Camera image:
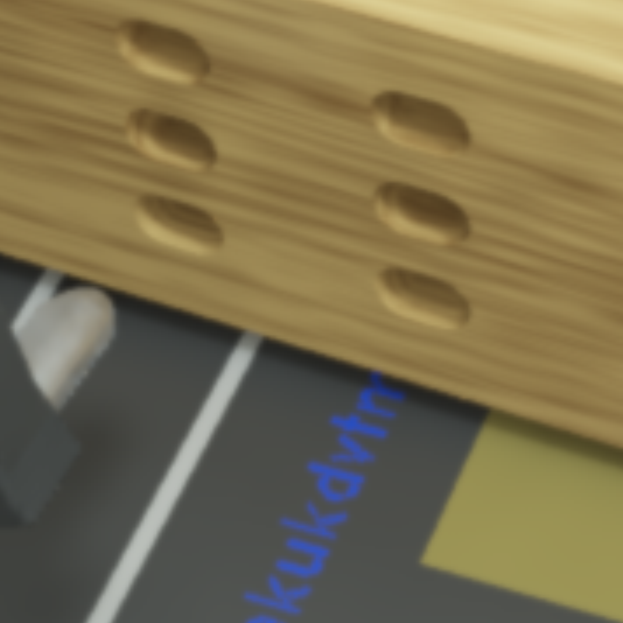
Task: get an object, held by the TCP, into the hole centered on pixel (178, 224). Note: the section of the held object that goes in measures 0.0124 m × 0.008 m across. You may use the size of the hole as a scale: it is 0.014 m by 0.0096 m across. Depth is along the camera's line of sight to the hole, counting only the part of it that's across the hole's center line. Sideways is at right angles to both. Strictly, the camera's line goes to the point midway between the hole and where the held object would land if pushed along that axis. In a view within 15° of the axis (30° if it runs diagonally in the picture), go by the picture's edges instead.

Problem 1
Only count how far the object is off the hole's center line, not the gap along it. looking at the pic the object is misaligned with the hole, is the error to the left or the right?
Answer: to the left
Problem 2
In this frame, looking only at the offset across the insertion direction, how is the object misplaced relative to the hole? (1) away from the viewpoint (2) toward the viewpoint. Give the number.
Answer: 2
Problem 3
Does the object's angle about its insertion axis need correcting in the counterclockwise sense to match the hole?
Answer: No.
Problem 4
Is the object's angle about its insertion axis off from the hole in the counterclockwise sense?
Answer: Yes.
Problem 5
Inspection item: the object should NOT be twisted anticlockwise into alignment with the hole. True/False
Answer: True
